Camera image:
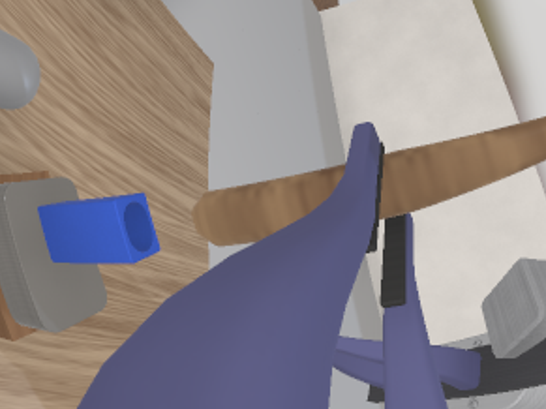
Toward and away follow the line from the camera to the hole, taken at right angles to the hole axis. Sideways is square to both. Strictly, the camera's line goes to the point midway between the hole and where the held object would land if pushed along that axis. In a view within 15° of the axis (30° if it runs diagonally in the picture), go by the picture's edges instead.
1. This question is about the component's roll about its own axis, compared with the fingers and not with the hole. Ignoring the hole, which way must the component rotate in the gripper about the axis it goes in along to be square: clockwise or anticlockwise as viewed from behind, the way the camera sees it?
anticlockwise

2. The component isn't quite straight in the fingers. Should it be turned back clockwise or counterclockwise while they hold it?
It should be turned back counterclockwise, 26.2 degrees.

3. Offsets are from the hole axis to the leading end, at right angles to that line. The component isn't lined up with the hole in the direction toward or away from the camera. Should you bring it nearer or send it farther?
Farther

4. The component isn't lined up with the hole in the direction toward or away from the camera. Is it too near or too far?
Too near
